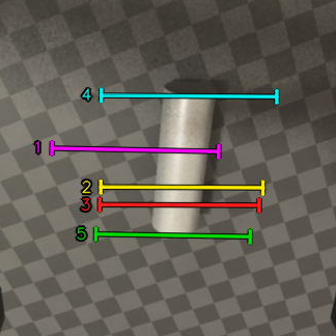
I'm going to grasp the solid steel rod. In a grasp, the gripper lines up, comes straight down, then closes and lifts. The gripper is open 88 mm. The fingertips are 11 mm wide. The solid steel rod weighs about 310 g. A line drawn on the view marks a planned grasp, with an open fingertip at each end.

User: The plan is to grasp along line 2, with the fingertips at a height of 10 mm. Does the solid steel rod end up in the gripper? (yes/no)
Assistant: yes
